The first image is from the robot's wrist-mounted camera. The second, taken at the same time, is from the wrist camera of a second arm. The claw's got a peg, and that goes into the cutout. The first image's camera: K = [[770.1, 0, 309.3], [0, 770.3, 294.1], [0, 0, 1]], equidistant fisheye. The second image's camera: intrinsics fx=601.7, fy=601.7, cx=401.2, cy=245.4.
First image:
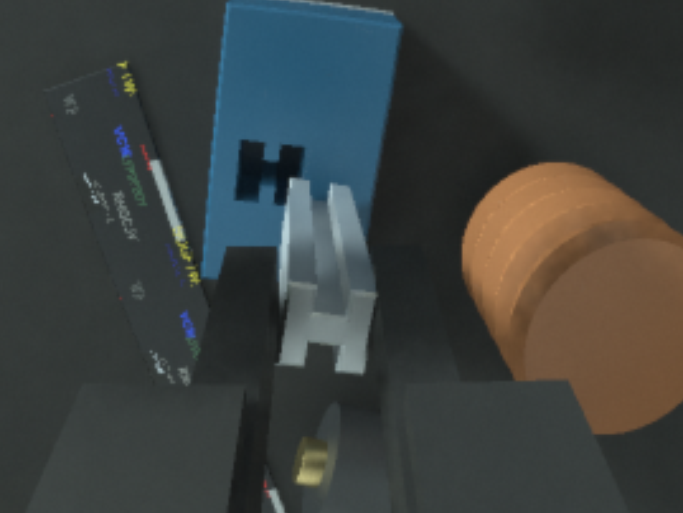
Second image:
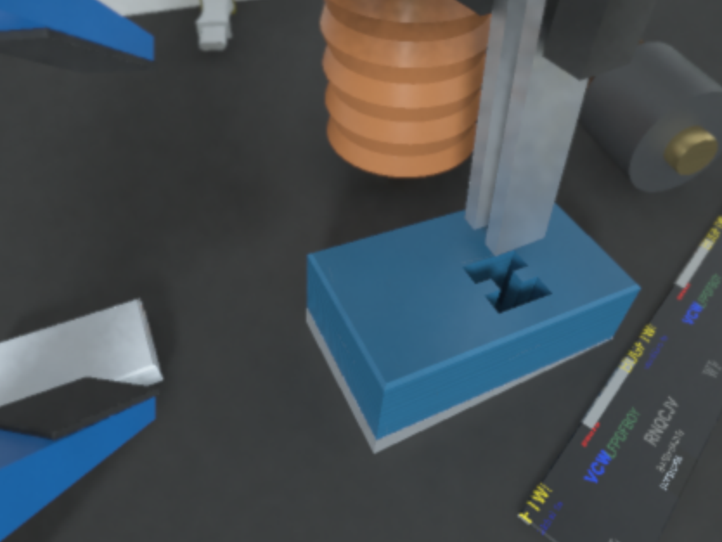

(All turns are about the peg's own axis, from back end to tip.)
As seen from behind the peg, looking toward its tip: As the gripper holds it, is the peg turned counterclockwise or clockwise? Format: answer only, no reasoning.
Clockwise

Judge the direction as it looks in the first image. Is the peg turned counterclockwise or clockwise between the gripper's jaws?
Clockwise

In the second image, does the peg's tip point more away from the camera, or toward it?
Away

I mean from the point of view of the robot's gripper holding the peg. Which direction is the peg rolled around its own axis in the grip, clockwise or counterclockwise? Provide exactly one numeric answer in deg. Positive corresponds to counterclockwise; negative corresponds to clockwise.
-10
